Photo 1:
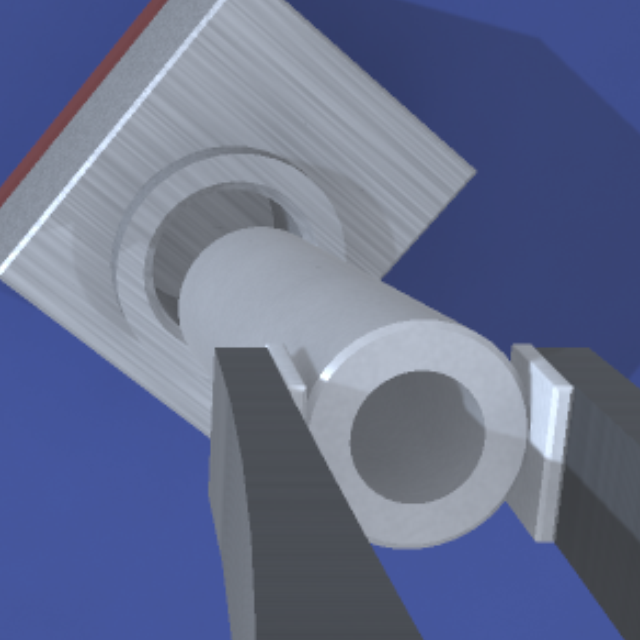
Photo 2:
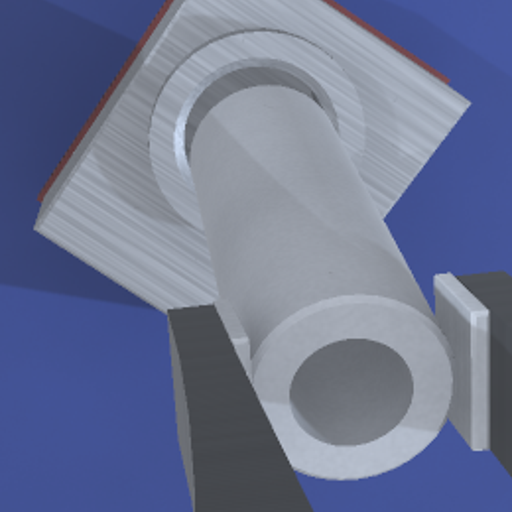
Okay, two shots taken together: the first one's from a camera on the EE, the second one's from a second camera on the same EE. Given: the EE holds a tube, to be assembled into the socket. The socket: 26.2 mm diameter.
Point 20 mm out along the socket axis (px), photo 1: [260, 306]
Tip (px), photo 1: [257, 306]
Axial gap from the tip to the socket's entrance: 1.85 cm
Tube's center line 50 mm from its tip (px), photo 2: [307, 275]
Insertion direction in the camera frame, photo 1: [-0.10, -0.37, 0.92]
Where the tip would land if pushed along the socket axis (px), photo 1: [231, 272]
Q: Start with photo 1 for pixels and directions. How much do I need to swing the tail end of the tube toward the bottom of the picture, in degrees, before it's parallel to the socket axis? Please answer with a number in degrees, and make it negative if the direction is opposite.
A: 9
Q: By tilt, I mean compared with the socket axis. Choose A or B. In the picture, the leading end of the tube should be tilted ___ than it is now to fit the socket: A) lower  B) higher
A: B
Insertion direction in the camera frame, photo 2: [0.10, -0.32, 0.94]
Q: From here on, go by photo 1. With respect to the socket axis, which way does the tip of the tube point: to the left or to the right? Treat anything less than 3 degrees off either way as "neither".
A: neither
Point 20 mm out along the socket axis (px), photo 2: [264, 161]
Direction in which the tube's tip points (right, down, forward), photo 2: [0.04, -0.45, 0.89]
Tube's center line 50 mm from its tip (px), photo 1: [336, 371]
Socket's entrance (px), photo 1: [231, 269]
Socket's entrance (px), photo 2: [256, 140]
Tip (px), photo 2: [263, 156]
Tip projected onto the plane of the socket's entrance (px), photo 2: [256, 137]
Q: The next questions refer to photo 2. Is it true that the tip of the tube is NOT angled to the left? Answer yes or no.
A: no
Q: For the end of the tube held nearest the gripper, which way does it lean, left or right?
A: right
